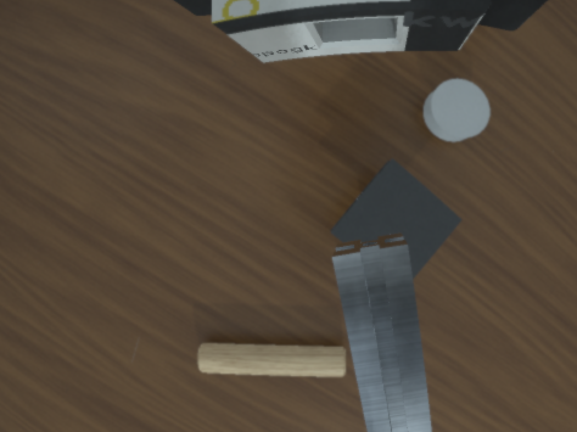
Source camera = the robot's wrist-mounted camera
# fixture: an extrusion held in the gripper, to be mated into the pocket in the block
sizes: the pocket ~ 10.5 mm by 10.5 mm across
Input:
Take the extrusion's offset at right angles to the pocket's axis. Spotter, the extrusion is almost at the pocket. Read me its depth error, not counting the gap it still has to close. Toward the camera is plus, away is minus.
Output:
-2.3 mm

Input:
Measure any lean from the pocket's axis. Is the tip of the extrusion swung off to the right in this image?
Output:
No.
